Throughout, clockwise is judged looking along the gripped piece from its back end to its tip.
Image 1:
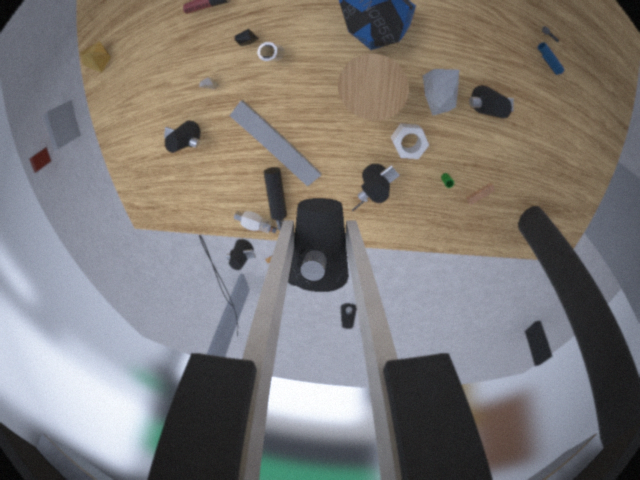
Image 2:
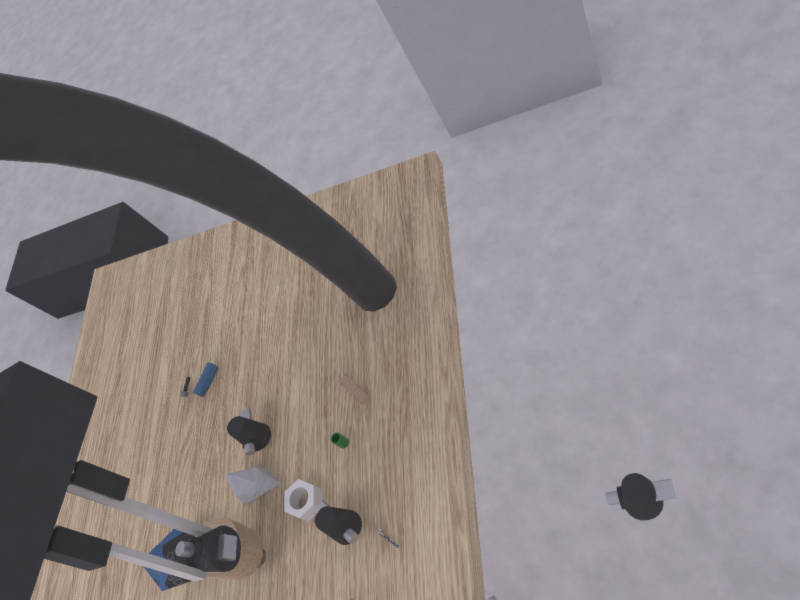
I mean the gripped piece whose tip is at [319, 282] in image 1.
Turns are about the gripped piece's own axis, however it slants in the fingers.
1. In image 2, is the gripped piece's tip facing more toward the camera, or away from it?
Toward
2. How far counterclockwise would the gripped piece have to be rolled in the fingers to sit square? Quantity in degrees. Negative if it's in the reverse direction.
8
